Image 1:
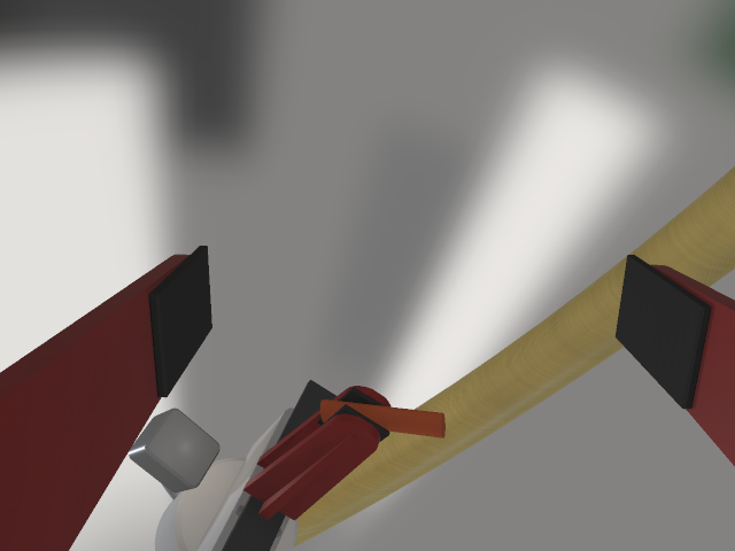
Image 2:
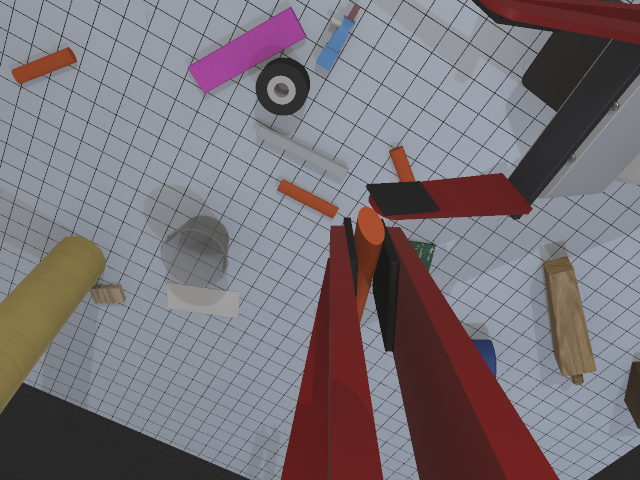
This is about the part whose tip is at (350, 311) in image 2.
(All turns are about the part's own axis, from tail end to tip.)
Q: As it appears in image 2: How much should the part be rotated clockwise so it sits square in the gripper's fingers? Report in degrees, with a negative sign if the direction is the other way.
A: 16
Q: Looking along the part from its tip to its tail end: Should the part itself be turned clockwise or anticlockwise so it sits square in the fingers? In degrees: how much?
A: 16 degrees anticlockwise
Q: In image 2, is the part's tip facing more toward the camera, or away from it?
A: away
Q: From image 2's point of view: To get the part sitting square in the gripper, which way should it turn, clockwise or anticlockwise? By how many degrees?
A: 16 degrees clockwise
